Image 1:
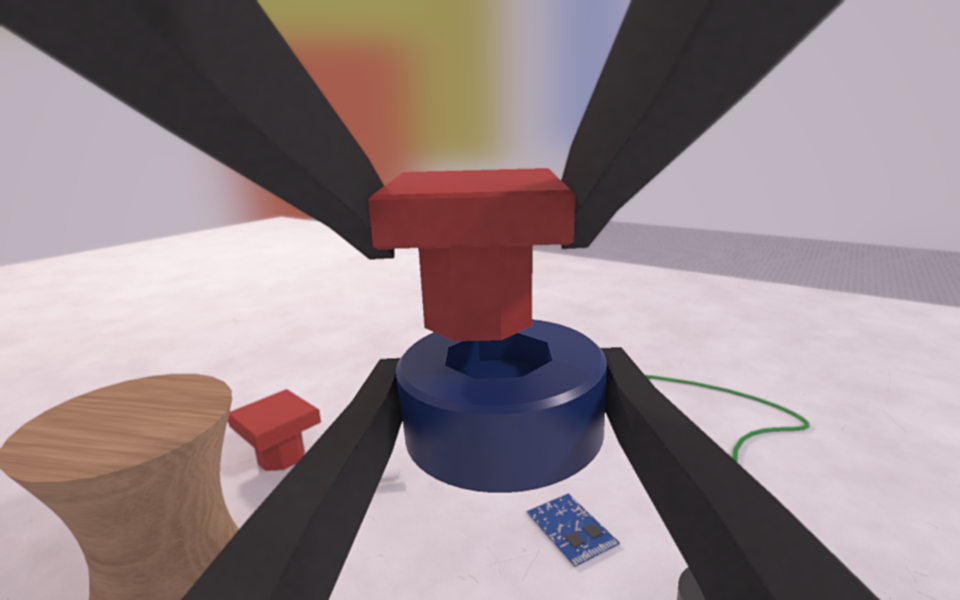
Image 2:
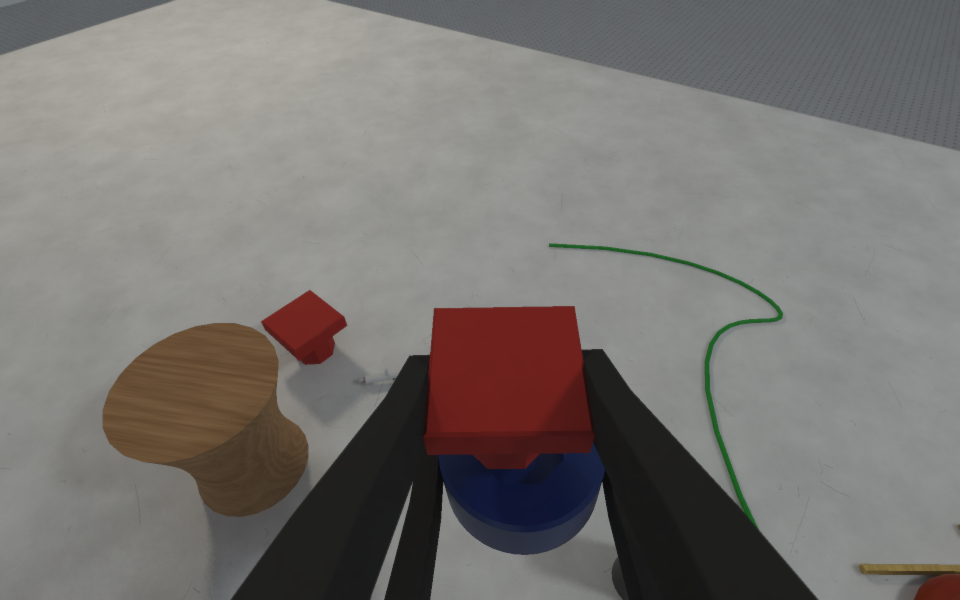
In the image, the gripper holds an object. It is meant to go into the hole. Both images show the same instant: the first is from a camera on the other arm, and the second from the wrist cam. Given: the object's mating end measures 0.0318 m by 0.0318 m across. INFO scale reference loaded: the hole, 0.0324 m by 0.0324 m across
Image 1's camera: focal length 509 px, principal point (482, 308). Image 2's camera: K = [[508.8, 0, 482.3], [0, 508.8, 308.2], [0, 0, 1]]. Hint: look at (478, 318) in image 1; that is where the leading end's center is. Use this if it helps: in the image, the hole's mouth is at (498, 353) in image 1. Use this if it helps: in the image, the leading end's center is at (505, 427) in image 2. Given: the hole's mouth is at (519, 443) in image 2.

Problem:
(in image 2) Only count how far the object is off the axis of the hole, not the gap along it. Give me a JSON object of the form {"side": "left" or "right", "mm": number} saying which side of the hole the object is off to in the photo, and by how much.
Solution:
{"side": "left", "mm": 5}
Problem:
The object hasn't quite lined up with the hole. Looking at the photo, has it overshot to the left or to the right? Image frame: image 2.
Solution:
It has overshot to the left.
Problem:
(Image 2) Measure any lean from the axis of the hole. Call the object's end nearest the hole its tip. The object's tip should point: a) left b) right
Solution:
b
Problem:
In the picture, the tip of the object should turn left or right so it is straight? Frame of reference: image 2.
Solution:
right
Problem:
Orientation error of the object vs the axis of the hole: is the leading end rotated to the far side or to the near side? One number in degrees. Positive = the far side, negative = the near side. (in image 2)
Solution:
1.3
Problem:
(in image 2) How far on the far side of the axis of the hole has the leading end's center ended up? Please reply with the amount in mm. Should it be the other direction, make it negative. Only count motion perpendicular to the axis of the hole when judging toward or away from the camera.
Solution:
0
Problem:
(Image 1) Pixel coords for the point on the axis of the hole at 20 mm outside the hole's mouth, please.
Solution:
(494, 293)
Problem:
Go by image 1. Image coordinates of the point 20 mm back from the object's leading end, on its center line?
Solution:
(476, 255)
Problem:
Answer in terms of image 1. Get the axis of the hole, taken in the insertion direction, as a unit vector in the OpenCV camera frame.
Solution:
[0.06, 0.94, 0.34]
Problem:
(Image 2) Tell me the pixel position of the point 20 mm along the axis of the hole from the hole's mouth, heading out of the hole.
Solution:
(519, 417)
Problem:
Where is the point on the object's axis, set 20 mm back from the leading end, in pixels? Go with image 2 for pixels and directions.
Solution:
(505, 399)
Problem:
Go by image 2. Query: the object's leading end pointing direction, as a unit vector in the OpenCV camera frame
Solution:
[0.02, 0.66, 0.75]
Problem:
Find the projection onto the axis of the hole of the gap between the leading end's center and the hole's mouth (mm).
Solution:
12
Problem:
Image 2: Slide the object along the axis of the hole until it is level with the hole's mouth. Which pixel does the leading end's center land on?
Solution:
(505, 443)
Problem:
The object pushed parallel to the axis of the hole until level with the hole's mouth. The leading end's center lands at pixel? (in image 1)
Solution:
(480, 353)
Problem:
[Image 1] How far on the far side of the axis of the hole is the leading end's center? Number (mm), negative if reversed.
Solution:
1
